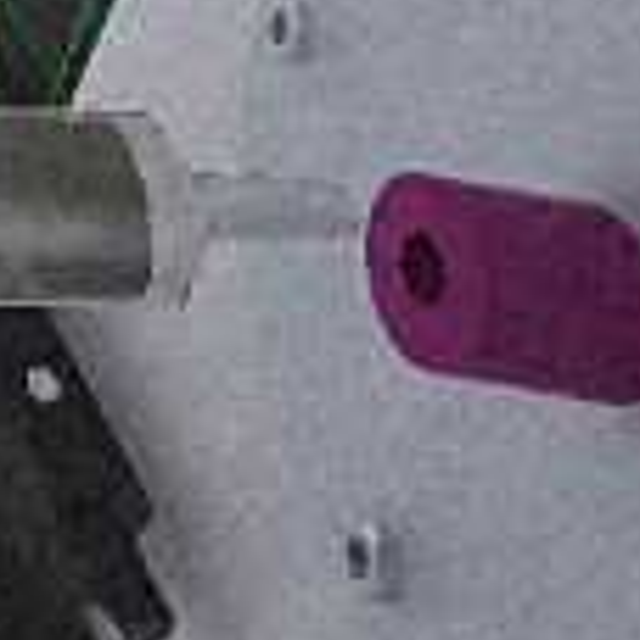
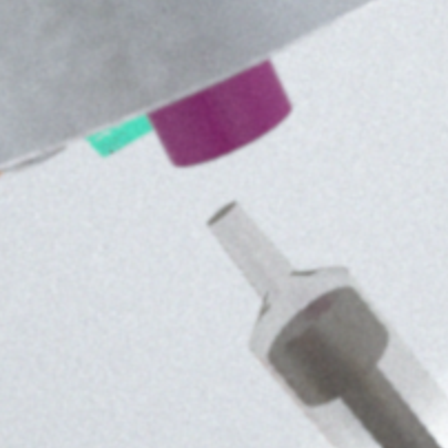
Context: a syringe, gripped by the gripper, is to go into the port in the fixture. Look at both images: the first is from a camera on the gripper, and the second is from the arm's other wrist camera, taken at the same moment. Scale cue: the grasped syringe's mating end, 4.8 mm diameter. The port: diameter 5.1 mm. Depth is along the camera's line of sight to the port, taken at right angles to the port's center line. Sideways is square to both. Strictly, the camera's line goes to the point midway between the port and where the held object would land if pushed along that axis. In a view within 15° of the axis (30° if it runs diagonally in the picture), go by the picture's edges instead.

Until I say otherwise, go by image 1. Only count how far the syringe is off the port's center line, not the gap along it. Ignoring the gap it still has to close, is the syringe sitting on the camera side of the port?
Yes

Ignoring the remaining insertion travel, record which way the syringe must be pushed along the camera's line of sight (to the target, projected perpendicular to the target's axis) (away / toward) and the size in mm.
Away, 3.5 mm

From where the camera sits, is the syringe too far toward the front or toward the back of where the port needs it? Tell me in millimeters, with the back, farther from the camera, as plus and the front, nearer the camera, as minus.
-3.5 mm

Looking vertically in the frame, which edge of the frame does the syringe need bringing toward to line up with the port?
The bottom edge

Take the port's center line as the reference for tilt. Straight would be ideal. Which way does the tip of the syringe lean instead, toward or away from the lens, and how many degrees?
Toward the lens, 8°

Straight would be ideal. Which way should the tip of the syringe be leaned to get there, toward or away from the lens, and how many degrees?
Away from the lens, 8°

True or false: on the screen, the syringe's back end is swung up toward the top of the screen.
False

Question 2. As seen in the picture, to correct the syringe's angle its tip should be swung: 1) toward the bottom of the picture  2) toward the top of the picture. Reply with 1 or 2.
1

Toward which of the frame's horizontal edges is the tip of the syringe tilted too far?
Toward the top edge
